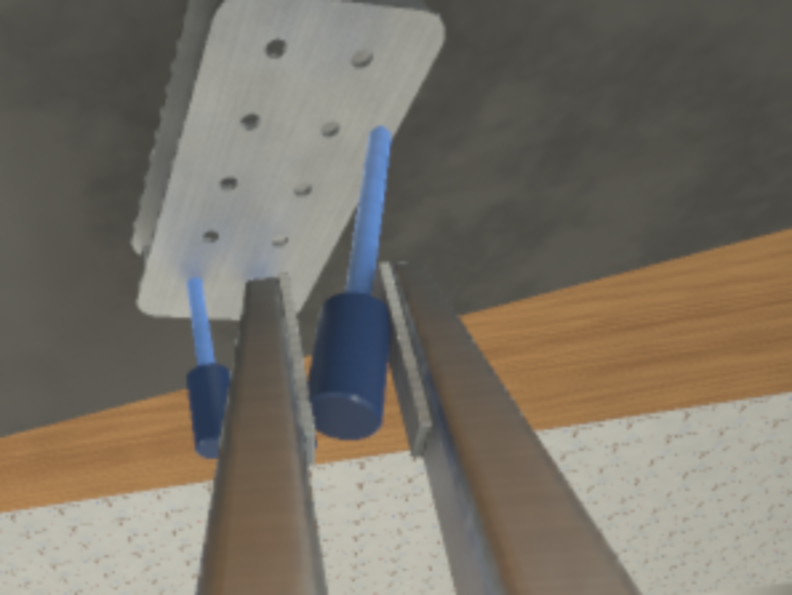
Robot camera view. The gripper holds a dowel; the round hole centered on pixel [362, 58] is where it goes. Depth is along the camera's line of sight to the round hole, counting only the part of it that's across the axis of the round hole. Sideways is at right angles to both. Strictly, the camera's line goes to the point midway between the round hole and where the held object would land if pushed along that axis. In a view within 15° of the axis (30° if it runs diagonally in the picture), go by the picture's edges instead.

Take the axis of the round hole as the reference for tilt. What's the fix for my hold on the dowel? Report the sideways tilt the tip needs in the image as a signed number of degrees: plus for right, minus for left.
-16°

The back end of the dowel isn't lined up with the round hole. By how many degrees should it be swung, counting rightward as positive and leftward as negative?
+16°

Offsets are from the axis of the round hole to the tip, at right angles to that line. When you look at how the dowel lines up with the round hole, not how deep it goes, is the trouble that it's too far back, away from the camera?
Yes

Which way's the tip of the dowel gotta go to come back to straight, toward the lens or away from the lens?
Toward

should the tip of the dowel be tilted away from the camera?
no
